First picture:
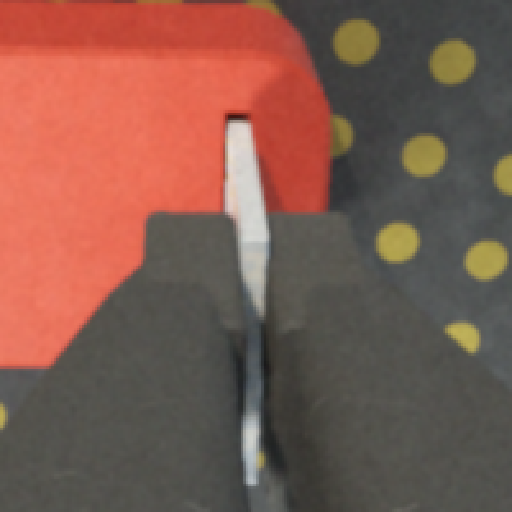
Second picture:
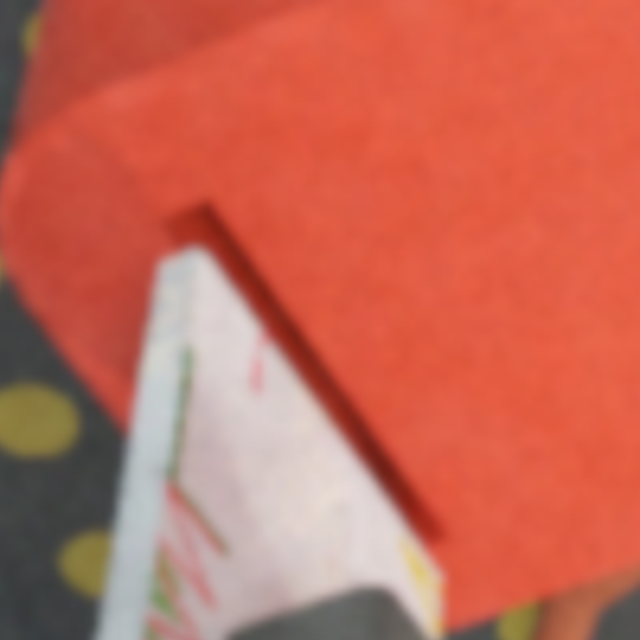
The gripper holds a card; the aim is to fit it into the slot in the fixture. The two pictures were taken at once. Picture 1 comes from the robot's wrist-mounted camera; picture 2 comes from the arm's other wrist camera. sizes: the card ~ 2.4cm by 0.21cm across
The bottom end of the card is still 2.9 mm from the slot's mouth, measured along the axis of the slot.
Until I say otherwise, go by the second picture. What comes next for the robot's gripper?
It's lined up and straight, so guide it straight in.
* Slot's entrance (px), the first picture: (234, 219)
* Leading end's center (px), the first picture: (235, 228)
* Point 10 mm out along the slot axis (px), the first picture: (238, 254)
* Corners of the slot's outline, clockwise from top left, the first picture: (224, 111), (251, 111), (243, 318), (218, 318)
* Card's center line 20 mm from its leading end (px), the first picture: (243, 307)
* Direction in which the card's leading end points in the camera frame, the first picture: [-0.02, -0.43, 0.90]
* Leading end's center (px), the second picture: (307, 425)
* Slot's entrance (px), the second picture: (310, 386)
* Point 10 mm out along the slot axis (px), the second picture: (296, 524)
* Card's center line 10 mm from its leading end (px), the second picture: (292, 567)
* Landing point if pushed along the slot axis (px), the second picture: (311, 387)
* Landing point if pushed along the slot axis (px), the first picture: (234, 218)
